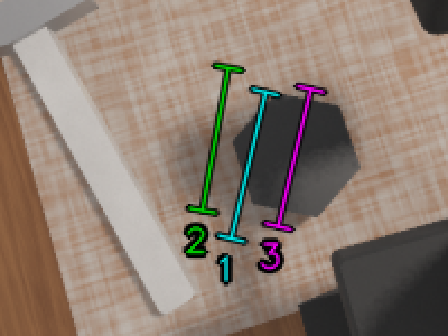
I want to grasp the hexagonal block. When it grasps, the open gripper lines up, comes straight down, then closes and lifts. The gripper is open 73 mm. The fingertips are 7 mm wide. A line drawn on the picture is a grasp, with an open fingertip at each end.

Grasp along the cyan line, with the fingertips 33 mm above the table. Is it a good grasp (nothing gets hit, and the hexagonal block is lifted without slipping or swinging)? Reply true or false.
false
